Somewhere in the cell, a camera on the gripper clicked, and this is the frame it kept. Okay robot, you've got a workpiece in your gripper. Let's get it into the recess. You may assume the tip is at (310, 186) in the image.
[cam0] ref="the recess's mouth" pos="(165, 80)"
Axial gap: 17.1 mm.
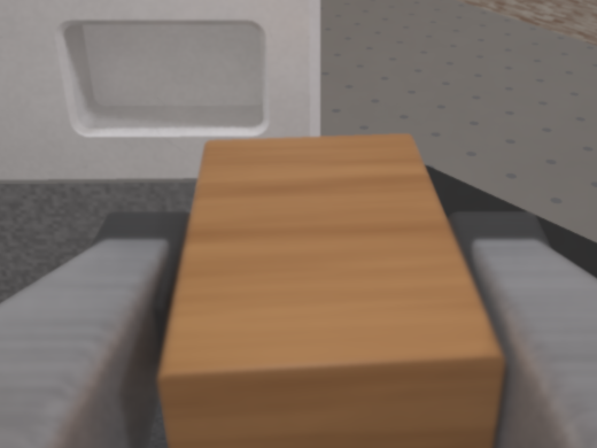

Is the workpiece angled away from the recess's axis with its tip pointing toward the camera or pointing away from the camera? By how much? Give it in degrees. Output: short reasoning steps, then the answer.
Tip at (310, 186)
30 mm back along its center line: (327, 357)
If it were straight, that would be at (312, 357)
The difference has a component of 3.0 px toward the camera
At about 9.11 px/mm, that's 3.0 / 9.11 = 0.3 mm
Its tail end leans asin(0.3 / 30) = 1° that way, so its tip points away from the camera
So: 1 deg away

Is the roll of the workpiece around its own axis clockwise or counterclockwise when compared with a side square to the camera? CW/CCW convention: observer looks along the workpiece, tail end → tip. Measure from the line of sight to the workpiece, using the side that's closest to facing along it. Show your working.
Across its tip, its midline runs from (208, 190) to (410, 183)
Square to the camera, that would run from (209, 197) to (410, 177)
So it's rolled about 4° clockwise
So: clockwise

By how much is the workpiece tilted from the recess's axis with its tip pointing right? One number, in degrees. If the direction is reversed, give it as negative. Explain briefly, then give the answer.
Tip at (310, 186)
30 mm back along its center line: (327, 357)
If it were straight, that would be at (312, 357)
The difference has a component of 14.0 px right
At about 11.45 px/mm, that's 14.0 / 11.45 = 1.2 mm
Its tail end leans asin(1.2 / 30) = 2° that way, so its tip points left
So: -2

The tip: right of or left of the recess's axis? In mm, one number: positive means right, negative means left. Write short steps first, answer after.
Tip at (310, 186), recess at (165, 80)
Gap along the axis ≈ 17.1 mm
Pushed straight in, it lands at (309, 129)
Its miss has a component of 151.1 px right
Scale that way ≈ 7.11 px/mm
Offset = 151.1 / 7.11 = 21.3 mm
So: 21.3

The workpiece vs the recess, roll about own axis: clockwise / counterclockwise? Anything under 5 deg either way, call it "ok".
ok

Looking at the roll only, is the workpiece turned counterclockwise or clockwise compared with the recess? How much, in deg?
1 deg counterclockwise

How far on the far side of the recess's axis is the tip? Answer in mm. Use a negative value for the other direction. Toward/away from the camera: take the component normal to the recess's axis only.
2.4

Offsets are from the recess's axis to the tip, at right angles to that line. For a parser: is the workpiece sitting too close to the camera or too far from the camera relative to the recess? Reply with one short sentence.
It is too far from the camera.
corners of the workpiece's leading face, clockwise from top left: (203, 139), (413, 132), (408, 230), (212, 238)
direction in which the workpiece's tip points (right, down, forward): [-0.08, -0.46, 0.88]
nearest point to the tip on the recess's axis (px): (140, 132)
